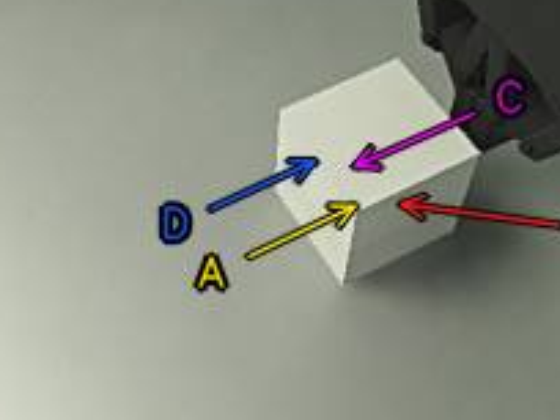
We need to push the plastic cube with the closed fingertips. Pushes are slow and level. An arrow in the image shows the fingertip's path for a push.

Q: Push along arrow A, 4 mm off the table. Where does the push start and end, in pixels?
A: From [248, 256] to [354, 206]

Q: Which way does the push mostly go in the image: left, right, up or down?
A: right

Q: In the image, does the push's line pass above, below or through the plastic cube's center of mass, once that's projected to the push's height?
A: Through it

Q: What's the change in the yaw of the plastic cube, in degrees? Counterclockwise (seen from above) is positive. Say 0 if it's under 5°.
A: 0
